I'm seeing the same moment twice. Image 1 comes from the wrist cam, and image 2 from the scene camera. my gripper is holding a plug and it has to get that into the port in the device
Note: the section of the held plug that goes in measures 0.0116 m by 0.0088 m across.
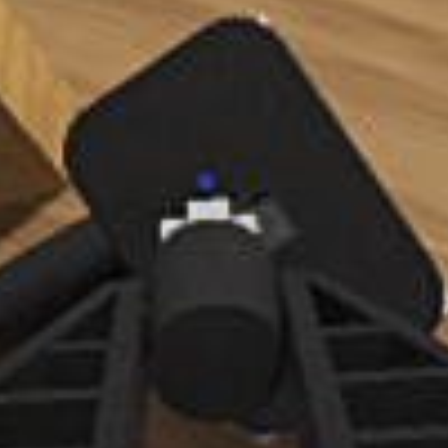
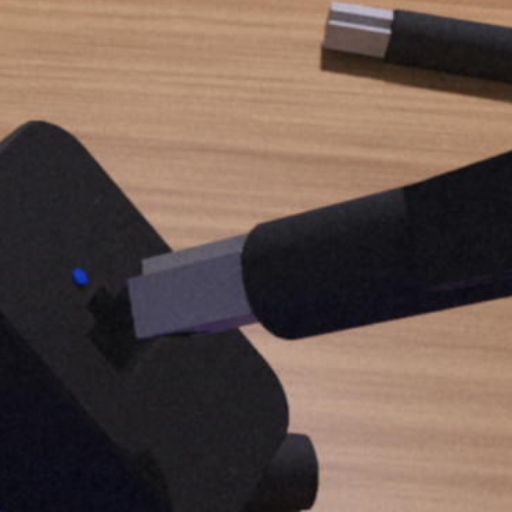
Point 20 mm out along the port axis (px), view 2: x=249, y=254
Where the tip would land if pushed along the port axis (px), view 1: x=215, y=245
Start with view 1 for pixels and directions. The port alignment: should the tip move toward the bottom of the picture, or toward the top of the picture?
Up
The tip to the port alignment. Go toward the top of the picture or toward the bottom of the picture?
Up
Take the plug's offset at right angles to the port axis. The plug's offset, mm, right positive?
-3.5 mm
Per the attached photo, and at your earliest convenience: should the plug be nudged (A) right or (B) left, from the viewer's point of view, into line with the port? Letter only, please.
A
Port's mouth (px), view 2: x=124, y=332
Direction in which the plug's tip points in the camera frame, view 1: [-0.04, -0.20, 0.98]
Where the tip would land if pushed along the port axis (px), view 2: x=107, y=341
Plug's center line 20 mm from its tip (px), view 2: x=318, y=272
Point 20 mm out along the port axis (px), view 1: x=231, y=229
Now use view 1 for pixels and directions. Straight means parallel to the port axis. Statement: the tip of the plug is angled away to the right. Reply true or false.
false
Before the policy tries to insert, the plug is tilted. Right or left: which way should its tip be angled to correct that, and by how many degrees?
Right, 6 degrees
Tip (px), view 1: x=209, y=243
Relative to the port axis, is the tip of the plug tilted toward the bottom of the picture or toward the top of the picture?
Up
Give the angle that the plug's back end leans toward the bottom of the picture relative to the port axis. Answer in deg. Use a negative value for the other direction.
15
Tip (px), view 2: x=160, y=308
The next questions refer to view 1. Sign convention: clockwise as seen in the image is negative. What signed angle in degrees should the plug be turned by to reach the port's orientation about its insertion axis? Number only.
31
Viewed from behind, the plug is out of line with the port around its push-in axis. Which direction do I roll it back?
Counterclockwise
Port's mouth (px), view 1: x=242, y=236
